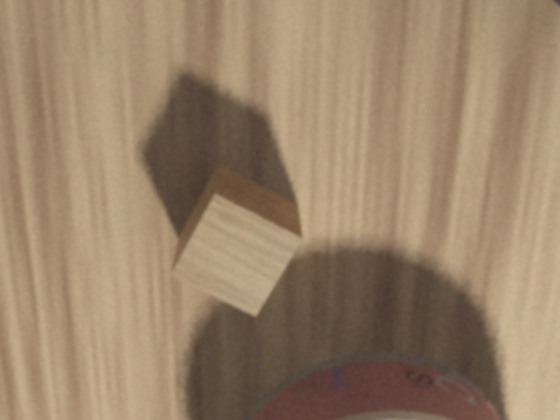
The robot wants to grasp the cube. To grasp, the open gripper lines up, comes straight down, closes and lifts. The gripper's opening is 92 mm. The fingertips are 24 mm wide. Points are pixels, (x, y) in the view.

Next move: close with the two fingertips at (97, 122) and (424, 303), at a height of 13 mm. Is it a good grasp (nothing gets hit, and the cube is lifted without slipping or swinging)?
Yes.
